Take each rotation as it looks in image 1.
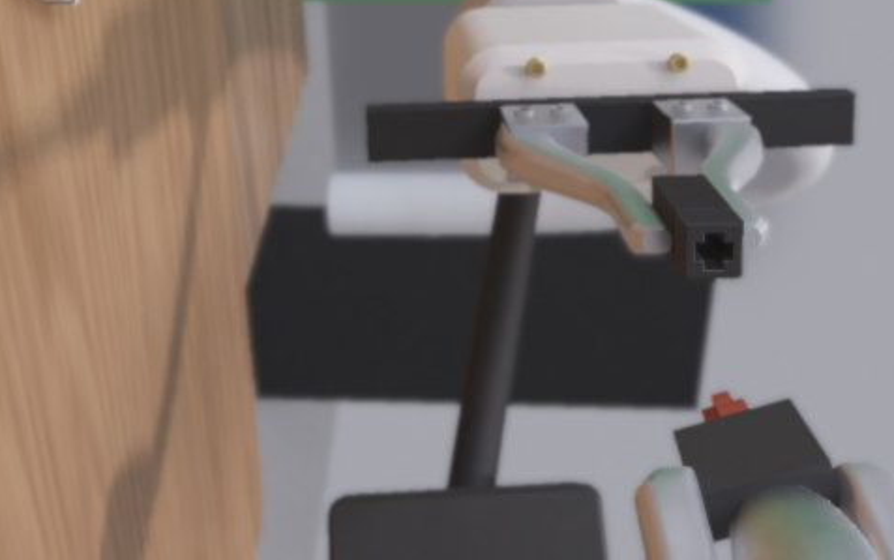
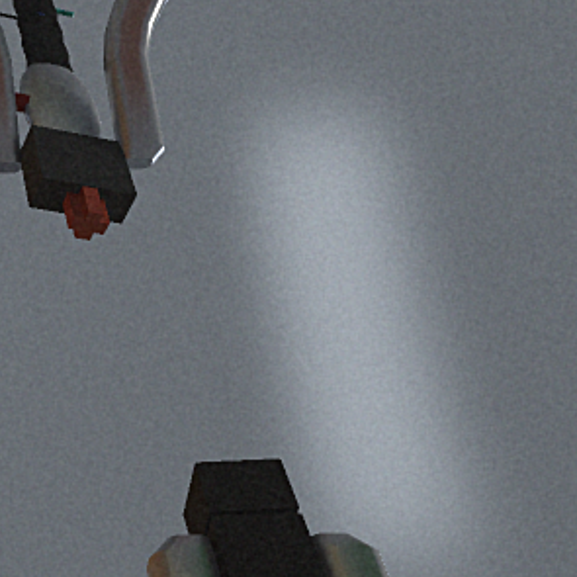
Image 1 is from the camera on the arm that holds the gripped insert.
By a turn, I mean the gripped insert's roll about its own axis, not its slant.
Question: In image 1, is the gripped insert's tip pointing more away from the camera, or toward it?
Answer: away
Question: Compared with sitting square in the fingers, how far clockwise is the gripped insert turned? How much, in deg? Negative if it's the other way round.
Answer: -15.8
